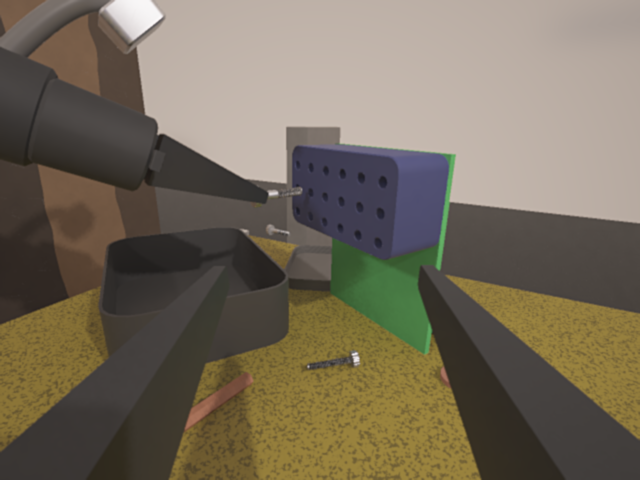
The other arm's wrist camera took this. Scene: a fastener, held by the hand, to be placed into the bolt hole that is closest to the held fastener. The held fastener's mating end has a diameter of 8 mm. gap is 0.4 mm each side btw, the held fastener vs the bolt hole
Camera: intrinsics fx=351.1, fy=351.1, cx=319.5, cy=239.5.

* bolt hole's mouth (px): x=310, y=192
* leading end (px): x=300, y=191
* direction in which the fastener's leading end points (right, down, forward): [0.85, -0.18, 0.50]
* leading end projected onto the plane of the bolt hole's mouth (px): x=308, y=190
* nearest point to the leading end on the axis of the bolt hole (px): x=302, y=193

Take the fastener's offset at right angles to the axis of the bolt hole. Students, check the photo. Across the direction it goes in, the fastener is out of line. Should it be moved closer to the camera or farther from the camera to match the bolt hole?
Closer

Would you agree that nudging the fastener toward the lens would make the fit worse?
No

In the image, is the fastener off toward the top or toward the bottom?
Top

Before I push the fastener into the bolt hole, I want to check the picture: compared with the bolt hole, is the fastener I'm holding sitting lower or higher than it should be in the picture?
higher
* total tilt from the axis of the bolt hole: 3 degrees
